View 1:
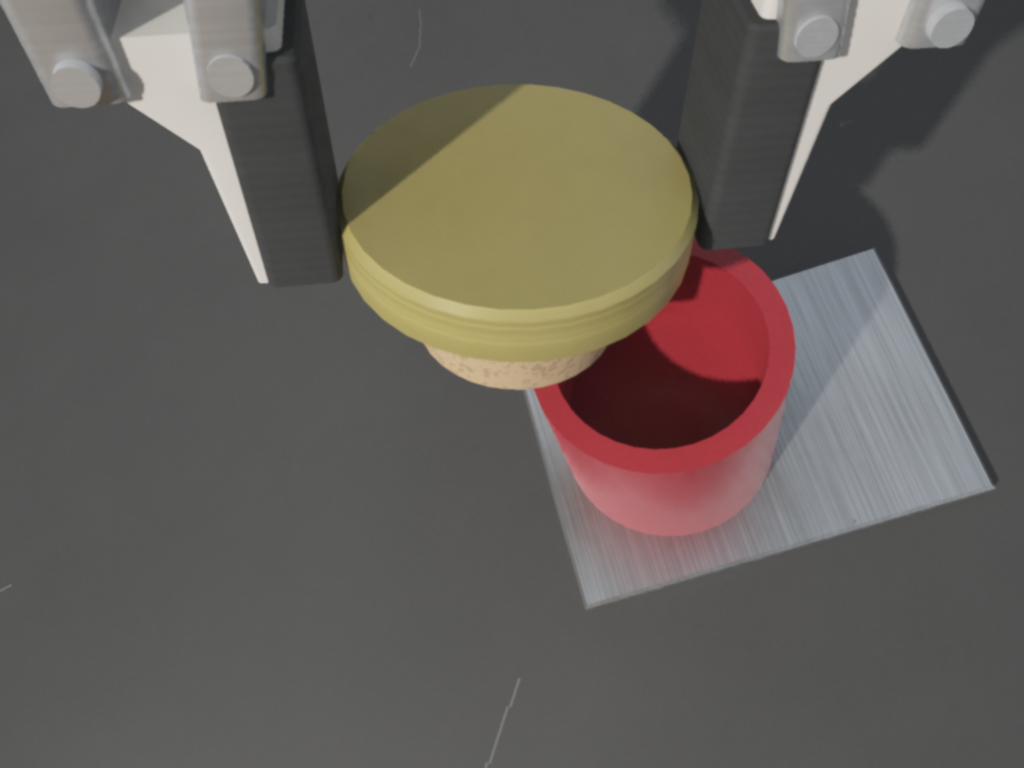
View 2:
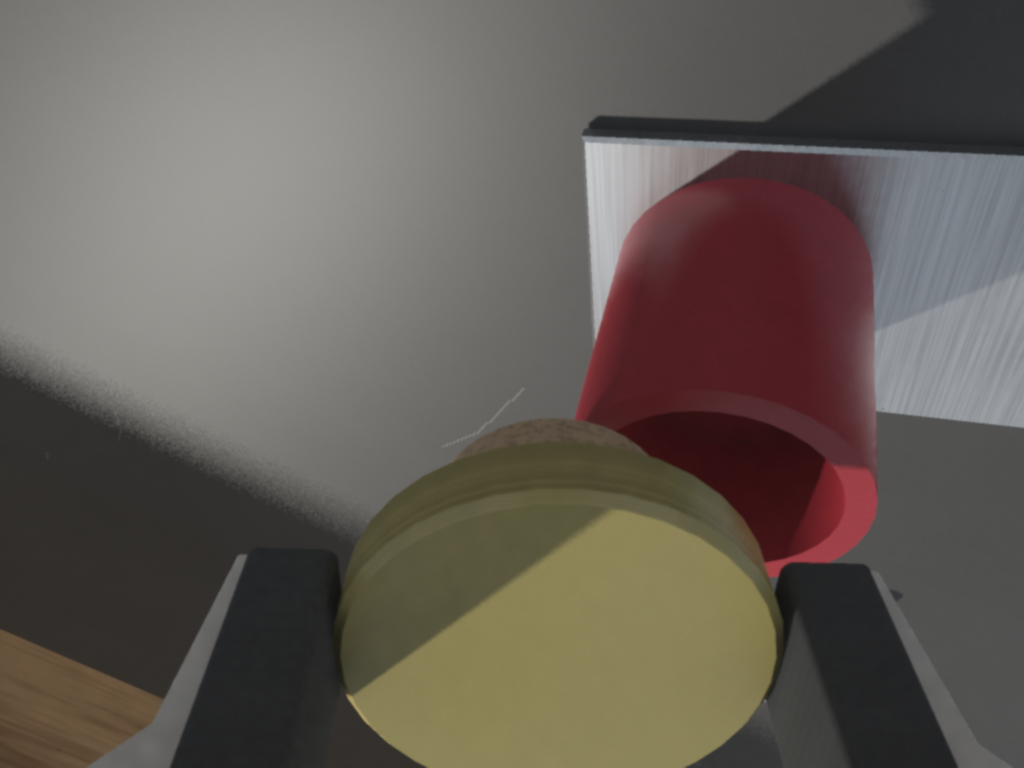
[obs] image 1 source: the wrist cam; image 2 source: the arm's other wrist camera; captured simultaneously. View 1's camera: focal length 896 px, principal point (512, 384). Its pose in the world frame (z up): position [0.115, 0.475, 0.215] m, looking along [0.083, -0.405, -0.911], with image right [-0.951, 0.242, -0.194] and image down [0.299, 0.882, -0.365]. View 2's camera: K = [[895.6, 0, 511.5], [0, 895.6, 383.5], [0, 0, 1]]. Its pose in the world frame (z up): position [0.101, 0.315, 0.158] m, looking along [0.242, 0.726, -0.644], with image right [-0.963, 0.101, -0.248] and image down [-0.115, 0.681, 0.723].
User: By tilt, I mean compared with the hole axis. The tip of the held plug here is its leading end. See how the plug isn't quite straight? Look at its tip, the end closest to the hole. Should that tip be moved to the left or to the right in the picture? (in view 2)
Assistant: Right

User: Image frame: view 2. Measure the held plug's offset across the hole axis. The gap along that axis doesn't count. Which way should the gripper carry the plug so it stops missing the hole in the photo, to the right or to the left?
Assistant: It should carry it to the right.

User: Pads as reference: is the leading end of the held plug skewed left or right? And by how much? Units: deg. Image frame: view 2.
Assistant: 0°

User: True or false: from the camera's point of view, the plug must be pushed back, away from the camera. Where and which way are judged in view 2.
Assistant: True

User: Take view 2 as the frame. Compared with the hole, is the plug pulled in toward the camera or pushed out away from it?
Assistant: Pulled in

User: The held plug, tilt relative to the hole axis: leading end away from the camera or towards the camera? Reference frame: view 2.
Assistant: Away

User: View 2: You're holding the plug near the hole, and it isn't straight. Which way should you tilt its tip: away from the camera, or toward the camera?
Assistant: toward
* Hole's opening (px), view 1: (657, 346)
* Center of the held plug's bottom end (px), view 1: (515, 311)
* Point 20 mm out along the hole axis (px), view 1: (651, 288)
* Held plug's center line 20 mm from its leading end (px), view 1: (516, 209)
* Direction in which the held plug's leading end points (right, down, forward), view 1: [0.00, 0.63, 0.78]
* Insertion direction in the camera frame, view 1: [0.19, 0.36, 0.91]
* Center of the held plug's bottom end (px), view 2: (551, 514)
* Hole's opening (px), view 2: (712, 494)
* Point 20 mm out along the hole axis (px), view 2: (695, 625)
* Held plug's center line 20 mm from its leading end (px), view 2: (555, 636)
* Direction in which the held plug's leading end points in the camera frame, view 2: [0.01, -0.55, 0.84]
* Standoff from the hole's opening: 0.0120 m
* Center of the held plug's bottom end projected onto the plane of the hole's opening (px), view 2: (570, 442)
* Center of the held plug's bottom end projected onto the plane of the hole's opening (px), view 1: (529, 343)
